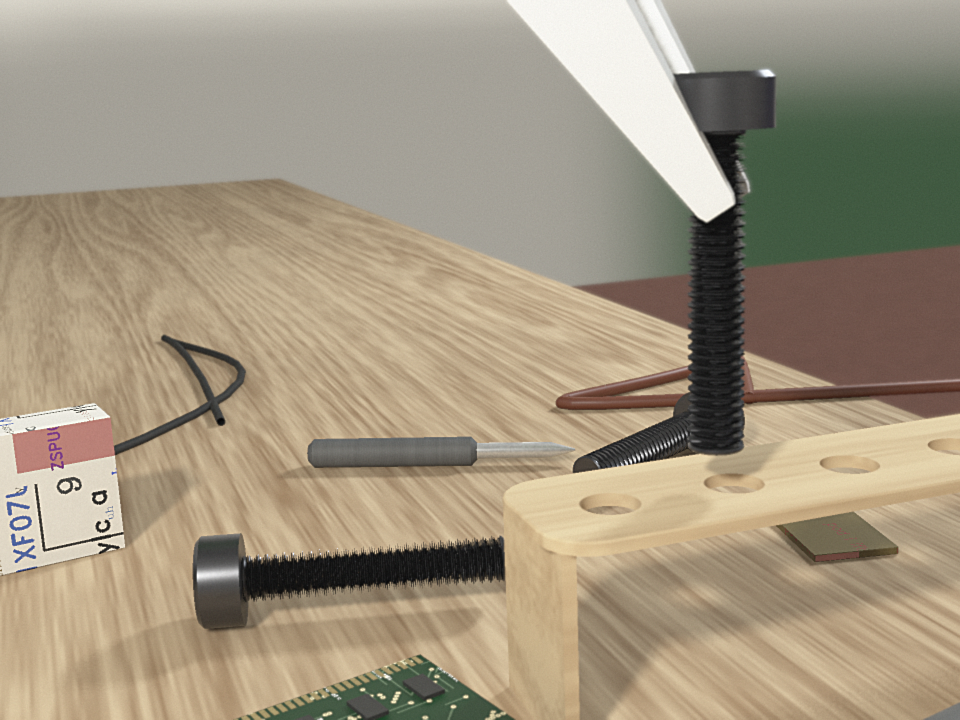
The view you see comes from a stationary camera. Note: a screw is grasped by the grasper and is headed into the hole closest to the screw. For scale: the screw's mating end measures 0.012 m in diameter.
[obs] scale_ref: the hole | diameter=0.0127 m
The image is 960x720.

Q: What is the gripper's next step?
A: Shift the screw 4 mm right and 1 mm to the far side. Then push it straight in.

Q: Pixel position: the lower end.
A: (715, 448)

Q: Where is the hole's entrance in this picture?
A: (734, 483)

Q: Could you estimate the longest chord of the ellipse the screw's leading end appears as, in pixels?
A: 56 px

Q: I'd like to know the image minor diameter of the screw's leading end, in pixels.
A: 15 px

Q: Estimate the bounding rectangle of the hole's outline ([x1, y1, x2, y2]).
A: [703, 473, 764, 493]

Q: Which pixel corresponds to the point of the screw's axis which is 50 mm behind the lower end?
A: (716, 208)

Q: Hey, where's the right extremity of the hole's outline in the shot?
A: (764, 484)

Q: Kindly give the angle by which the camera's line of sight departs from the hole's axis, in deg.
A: 71°

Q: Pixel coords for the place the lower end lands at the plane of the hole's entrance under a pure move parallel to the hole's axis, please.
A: (715, 484)

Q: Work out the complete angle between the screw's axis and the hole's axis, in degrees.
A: 2°
